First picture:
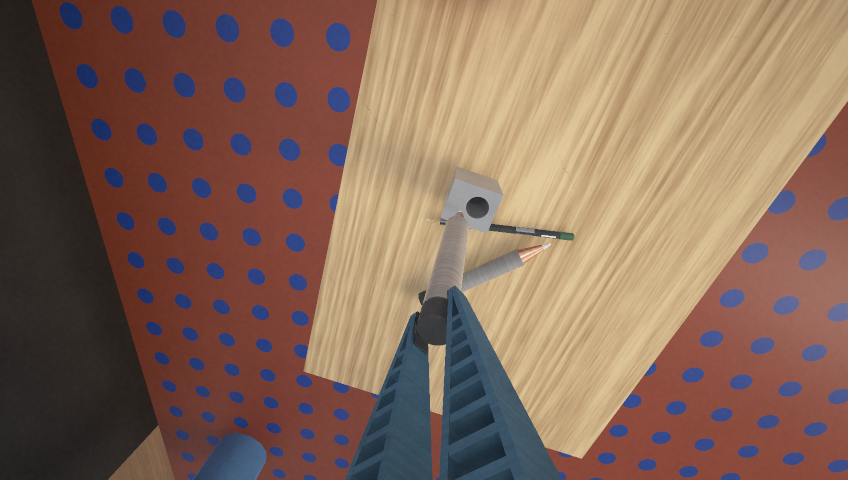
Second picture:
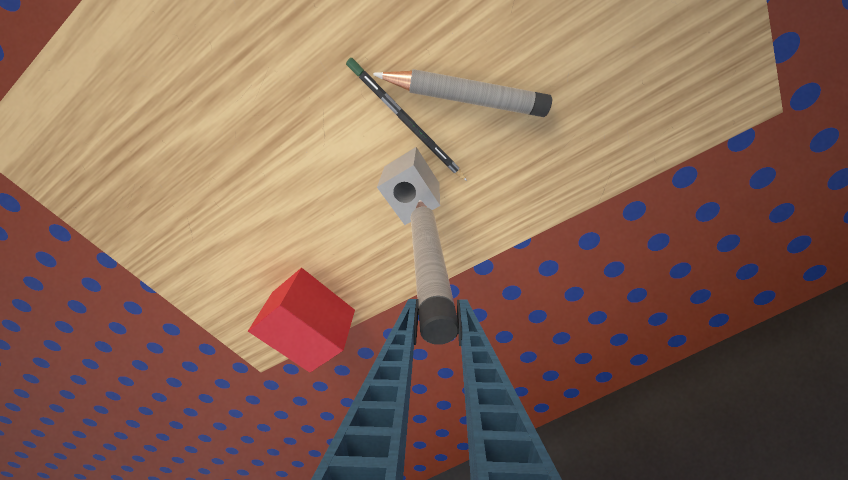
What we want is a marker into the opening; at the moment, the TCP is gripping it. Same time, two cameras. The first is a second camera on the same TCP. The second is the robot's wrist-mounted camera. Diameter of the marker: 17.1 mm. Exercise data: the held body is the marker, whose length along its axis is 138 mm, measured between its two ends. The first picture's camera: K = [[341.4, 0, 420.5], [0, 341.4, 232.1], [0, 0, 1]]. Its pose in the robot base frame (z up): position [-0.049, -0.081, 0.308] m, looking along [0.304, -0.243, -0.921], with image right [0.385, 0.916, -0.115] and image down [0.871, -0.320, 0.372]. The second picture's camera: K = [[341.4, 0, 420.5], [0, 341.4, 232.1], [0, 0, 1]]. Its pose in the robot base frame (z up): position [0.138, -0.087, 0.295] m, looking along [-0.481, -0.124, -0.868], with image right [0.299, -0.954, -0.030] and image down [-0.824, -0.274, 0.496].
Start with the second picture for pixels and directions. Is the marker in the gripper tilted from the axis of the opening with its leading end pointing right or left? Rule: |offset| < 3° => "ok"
left
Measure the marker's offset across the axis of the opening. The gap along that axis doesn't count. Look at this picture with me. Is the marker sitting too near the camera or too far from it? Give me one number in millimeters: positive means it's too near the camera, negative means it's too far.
-5 mm
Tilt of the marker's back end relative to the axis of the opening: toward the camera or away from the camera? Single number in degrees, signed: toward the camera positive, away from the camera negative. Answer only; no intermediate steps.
1
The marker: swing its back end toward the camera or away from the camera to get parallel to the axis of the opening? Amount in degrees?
1° away
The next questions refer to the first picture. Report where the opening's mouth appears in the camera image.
(477, 207)
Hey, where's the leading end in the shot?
(460, 211)
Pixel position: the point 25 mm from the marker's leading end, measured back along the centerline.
(457, 224)
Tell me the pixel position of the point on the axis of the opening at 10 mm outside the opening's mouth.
(477, 211)
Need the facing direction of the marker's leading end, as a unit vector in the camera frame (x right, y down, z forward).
[0.18, -0.43, 0.88]
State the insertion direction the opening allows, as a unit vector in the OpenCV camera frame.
[0.11, -0.37, 0.92]
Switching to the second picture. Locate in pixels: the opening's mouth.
(404, 192)
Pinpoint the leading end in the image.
(420, 200)
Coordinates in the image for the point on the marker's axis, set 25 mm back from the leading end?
(422, 214)
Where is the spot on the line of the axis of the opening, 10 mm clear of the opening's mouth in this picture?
(403, 197)
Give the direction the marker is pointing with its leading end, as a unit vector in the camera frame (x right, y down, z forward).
[-0.06, -0.49, 0.87]
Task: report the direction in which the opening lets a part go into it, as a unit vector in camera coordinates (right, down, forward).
[0.03, -0.50, 0.87]
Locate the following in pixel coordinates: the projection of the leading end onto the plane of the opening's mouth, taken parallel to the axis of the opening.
(420, 200)
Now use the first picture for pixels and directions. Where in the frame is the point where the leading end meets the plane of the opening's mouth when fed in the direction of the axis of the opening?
(460, 210)
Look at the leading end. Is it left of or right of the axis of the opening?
left
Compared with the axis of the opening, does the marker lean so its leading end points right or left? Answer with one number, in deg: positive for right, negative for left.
4
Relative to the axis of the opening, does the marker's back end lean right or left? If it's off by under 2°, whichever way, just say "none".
left
